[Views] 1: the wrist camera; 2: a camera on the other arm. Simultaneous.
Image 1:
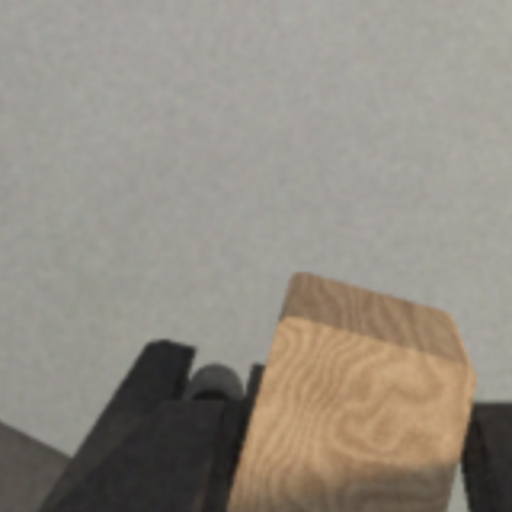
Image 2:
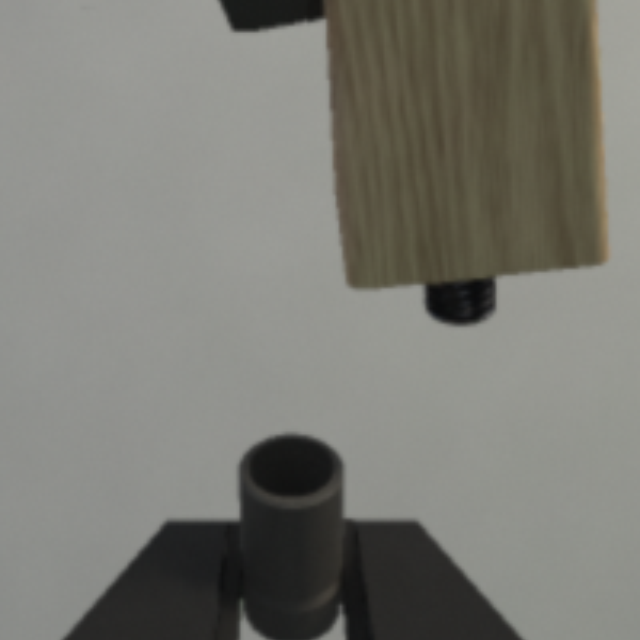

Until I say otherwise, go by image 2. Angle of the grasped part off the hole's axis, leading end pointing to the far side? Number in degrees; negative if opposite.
2.4
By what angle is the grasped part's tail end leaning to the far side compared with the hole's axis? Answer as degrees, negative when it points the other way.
-2.4
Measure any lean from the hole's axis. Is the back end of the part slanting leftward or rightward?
It slants leftward.
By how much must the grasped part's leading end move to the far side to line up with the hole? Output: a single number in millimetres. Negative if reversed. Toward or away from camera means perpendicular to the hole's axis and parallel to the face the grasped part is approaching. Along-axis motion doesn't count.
-20.7
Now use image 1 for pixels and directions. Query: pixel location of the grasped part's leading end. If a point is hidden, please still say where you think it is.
(352, 364)
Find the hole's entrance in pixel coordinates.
(210, 416)
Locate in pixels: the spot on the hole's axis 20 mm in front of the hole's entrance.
(205, 441)
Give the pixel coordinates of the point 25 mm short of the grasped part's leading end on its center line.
(352, 390)
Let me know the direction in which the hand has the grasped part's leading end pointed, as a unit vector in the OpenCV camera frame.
[0.00, 0.18, 0.98]
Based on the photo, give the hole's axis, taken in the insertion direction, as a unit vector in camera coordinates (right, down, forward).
[-0.12, 0.17, 0.98]
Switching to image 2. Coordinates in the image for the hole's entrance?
(291, 466)
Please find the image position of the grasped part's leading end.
(460, 307)
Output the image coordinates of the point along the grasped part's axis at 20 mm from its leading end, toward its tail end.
(453, 174)
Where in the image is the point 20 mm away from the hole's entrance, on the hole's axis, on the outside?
(290, 326)
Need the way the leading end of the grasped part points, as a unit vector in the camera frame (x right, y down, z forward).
[0.12, 0.92, 0.38]
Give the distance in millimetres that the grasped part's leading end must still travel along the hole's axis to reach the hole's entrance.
11.6 mm
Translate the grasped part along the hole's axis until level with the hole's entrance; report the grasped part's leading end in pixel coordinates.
(454, 378)
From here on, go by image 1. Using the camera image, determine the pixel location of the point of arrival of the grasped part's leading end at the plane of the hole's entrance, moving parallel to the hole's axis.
(345, 354)
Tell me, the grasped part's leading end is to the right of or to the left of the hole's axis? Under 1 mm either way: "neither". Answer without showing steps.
right
